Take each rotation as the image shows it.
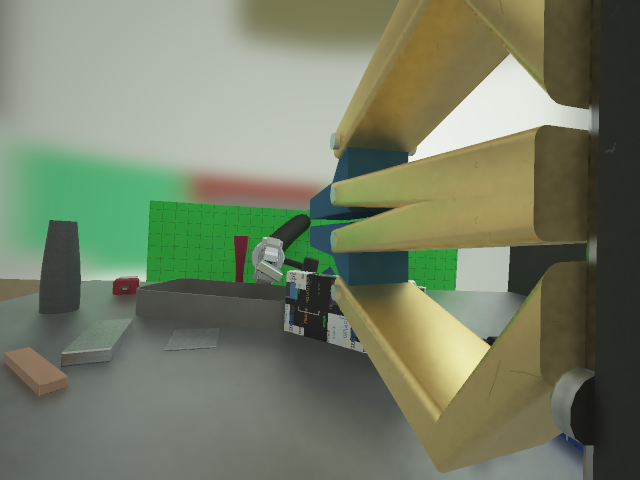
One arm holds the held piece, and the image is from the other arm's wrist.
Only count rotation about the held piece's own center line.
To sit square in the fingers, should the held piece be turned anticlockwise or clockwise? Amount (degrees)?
anticlockwise, 19°
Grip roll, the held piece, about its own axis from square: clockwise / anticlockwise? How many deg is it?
clockwise, 19°
